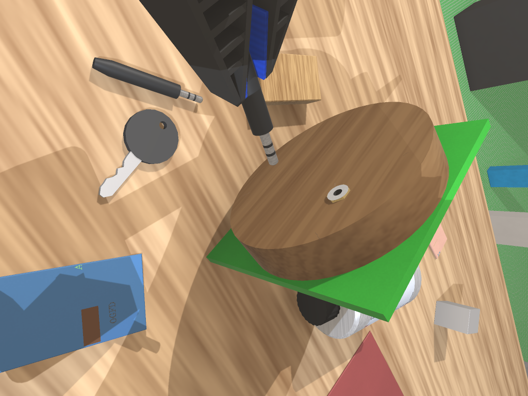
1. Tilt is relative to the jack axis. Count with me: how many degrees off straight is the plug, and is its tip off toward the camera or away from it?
9 degrees, away from the camera.
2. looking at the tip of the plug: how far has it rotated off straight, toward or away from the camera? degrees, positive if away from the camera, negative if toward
+9°
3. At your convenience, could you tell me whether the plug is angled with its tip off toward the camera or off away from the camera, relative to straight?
Away
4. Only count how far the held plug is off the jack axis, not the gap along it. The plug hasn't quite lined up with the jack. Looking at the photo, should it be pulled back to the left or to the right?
It should be pulled back to the right.
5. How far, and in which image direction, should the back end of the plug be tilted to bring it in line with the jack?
14° to the left
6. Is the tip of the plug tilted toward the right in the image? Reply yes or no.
no
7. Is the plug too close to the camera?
Yes.
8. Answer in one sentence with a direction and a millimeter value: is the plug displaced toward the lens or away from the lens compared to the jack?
It is displaced 1.5 mm toward the lens.
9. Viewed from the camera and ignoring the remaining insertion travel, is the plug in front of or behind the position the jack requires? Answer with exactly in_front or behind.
in_front
